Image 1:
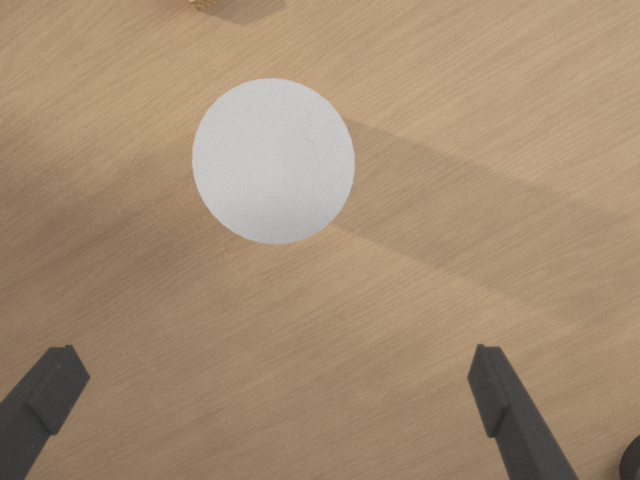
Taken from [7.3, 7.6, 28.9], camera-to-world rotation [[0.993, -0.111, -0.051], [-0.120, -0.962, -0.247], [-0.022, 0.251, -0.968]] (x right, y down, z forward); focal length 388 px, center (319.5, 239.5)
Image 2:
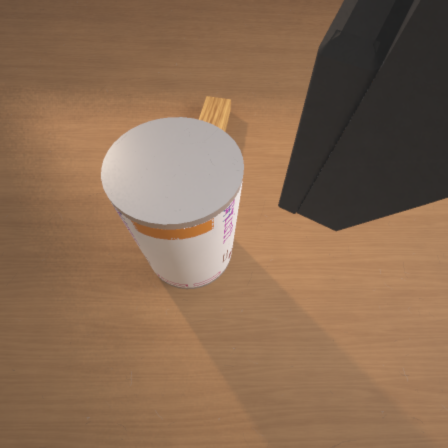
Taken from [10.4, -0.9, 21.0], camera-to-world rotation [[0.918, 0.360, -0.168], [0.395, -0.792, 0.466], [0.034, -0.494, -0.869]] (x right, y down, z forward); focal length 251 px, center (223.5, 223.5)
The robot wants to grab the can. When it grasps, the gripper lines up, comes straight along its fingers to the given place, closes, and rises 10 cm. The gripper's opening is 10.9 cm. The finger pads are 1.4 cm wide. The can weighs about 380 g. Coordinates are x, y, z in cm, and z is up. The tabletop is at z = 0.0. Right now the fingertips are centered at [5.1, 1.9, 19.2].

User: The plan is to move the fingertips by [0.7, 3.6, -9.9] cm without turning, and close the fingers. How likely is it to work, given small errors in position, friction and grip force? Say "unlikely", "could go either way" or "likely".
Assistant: likely

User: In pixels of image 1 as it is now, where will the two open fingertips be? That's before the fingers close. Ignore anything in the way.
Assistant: [196, 188] and [413, 186]

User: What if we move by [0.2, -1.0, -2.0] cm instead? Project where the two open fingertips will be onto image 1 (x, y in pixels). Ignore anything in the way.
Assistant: [132, 352] and [456, 352]

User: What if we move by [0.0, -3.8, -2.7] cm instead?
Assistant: [153, 410] and [447, 411]

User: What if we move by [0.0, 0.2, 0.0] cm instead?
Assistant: [81, 354] and [472, 354]

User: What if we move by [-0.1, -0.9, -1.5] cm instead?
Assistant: [114, 362] and [452, 362]
